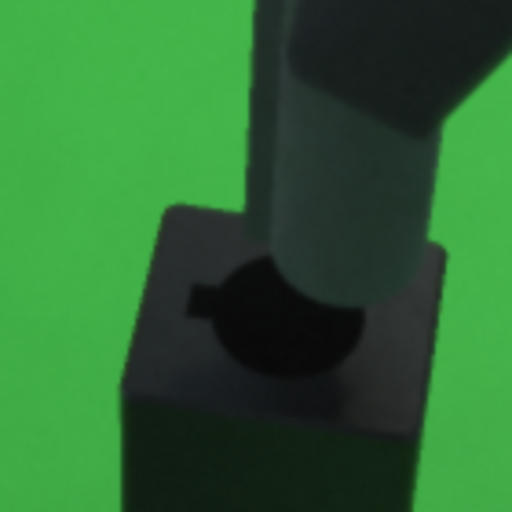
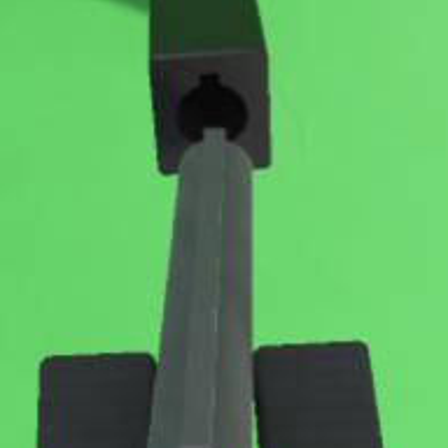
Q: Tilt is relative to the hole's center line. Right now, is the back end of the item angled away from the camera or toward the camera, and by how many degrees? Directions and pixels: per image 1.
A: Toward the camera, 5 degrees
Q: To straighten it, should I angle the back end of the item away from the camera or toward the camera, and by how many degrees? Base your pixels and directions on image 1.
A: Away from the camera, 5 degrees
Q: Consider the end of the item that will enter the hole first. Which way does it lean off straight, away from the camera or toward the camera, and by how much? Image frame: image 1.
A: Away from the camera, 5°
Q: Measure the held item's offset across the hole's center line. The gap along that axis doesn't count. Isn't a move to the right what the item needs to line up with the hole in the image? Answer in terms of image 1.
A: No
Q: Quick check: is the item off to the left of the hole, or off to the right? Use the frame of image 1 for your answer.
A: It's off to the right.
